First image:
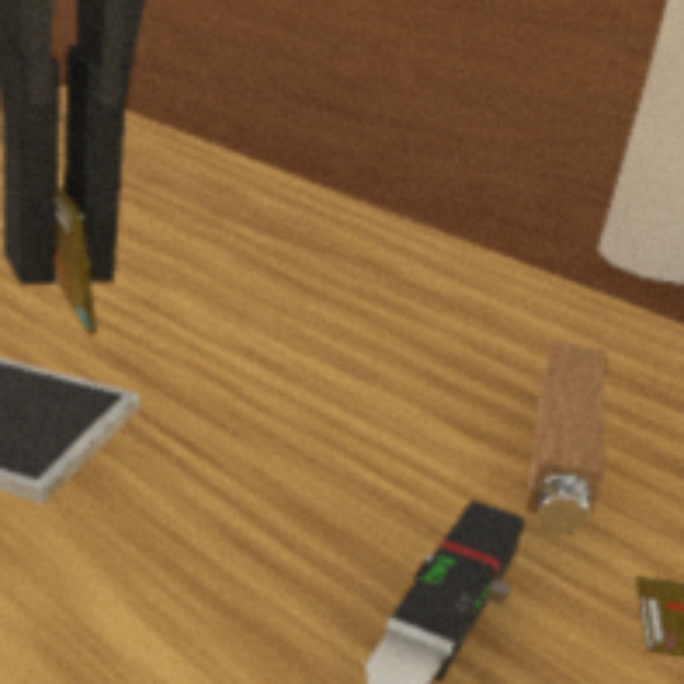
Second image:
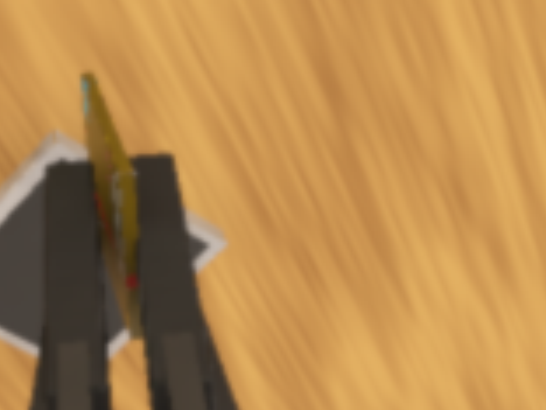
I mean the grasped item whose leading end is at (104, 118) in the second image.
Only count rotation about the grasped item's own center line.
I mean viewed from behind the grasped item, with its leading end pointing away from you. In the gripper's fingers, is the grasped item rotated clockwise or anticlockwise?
Clockwise

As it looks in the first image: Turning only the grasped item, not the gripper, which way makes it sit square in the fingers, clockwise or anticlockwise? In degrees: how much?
Clockwise, 10.6°

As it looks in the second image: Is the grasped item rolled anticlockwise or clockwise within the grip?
Anticlockwise
